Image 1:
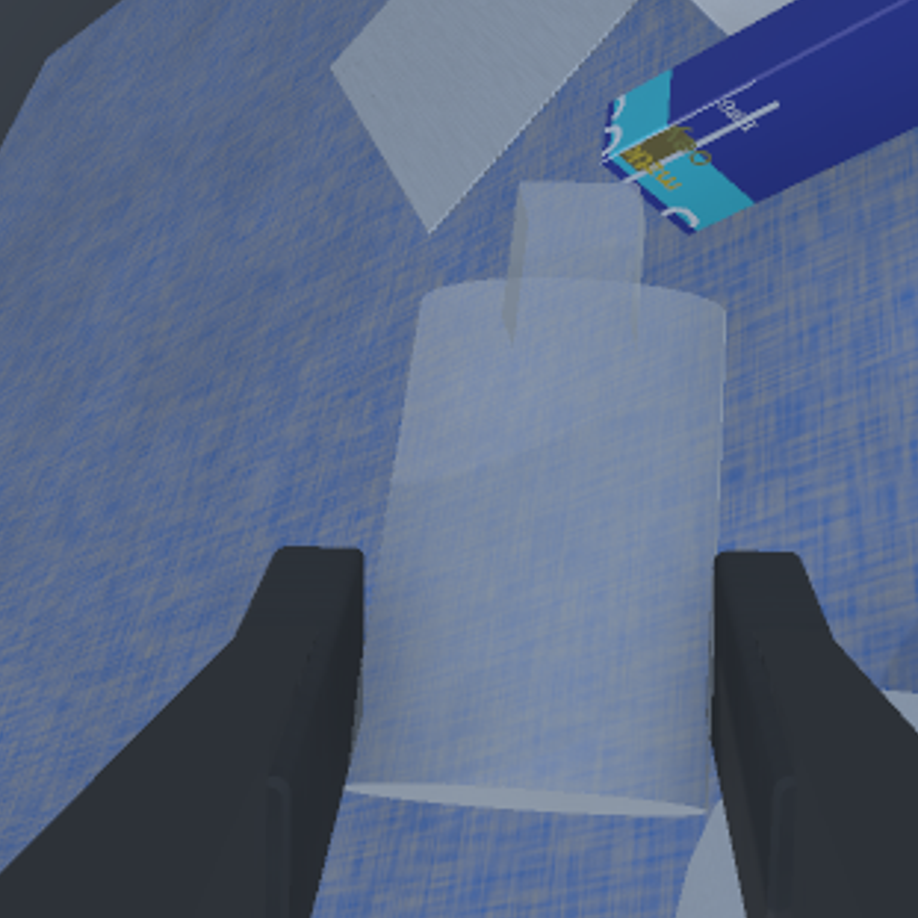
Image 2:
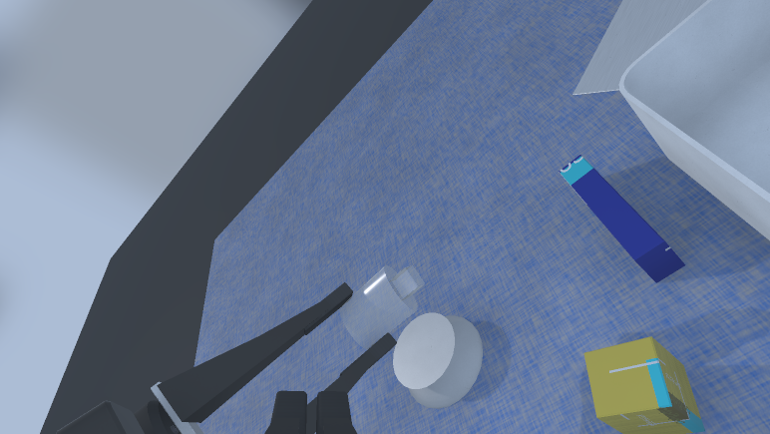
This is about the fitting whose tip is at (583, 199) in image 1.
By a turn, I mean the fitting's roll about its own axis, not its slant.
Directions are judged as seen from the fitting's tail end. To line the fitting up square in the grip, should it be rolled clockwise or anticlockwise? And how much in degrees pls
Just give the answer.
8° clockwise
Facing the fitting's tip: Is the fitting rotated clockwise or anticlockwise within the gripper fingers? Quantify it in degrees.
8° clockwise
